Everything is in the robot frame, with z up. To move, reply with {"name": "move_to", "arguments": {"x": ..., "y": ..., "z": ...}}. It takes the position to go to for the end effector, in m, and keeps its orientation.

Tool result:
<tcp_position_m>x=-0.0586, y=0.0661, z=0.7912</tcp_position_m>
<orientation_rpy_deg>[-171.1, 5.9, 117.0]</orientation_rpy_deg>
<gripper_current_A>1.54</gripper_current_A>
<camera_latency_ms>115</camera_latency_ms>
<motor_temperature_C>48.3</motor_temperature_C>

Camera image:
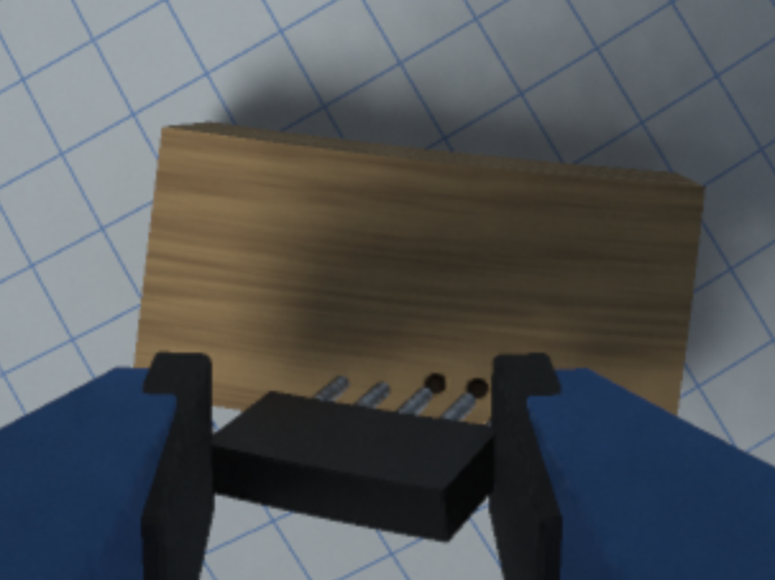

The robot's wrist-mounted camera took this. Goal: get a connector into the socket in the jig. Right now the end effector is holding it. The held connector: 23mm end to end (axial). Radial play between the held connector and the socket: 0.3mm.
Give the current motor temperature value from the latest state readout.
48.3 C

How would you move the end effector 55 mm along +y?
{"name": "move_to", "arguments": {"x": -0.0586, "y": 0.1211, "z": 0.7912}}
